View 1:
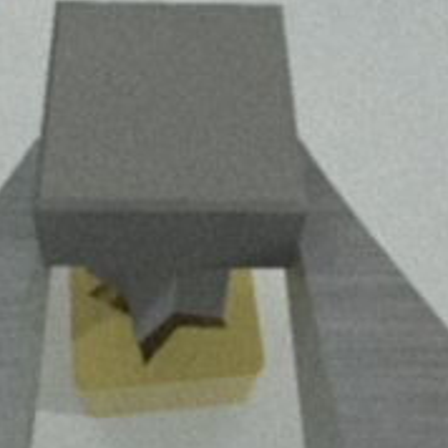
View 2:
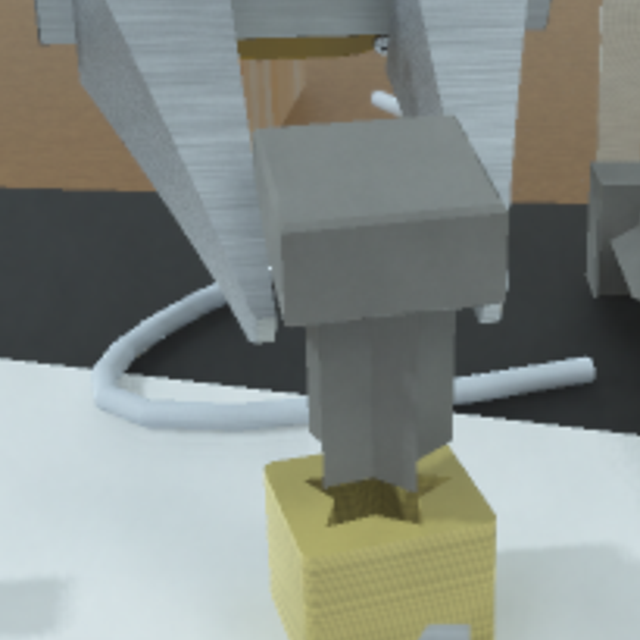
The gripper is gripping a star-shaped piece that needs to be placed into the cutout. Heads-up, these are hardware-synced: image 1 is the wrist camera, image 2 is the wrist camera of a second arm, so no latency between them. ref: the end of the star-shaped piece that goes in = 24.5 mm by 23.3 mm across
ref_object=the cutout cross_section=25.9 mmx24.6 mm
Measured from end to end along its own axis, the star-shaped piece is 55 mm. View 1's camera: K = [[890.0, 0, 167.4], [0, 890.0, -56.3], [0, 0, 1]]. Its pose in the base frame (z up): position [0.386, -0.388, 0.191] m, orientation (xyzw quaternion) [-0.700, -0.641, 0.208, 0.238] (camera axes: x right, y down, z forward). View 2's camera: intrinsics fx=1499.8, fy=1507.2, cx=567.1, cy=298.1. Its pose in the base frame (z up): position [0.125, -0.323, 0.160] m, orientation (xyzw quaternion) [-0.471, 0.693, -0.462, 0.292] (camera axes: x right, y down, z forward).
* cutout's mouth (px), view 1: [161, 287]
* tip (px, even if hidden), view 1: [160, 275]
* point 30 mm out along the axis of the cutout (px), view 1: [163, 230]
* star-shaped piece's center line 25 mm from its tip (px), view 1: [164, 204]
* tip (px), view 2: [378, 455]
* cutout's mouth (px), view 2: [377, 491]
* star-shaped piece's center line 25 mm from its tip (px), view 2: [376, 331]
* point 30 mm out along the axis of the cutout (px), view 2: [373, 331]
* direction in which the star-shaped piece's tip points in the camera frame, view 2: [-0.06, 0.85, 0.52]
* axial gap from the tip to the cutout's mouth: 6.9 mm
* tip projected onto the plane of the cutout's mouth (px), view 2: [378, 491]
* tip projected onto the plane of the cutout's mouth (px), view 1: [160, 287]
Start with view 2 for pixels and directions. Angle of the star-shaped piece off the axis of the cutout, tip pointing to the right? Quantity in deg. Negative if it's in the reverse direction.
-0.6
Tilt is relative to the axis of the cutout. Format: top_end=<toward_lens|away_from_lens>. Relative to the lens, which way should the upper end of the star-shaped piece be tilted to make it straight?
top_end=away_from_lens
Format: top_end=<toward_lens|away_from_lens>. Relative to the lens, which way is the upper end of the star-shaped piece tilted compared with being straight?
top_end=toward_lens
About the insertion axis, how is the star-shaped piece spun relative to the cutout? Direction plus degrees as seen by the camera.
CW 5.4°
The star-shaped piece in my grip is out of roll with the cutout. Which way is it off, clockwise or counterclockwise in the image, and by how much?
Clockwise, by 5.4°.
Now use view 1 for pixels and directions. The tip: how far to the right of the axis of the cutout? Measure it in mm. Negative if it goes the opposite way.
-0.3
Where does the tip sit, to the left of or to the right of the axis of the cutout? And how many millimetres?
0.3 mm left
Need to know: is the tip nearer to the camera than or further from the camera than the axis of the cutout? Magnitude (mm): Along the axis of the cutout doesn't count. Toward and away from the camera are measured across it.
0.1 mm nearer
